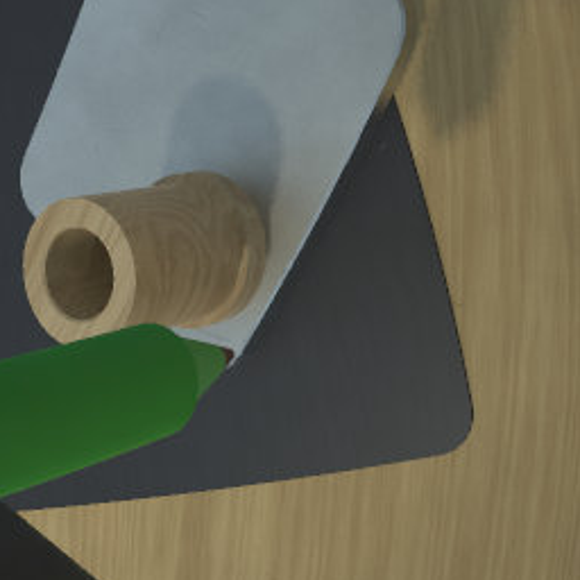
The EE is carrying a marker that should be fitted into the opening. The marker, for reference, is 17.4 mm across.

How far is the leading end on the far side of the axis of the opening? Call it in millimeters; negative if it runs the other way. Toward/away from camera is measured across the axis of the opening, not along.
-39
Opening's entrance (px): (76, 274)
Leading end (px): (230, 353)
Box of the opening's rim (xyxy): [43, 227, 111, 320]
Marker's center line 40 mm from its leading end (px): (75, 404)
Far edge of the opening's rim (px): (45, 283)
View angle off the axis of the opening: 42 degrees
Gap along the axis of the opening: 10 mm
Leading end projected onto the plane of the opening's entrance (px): (262, 342)
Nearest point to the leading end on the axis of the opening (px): (41, 281)
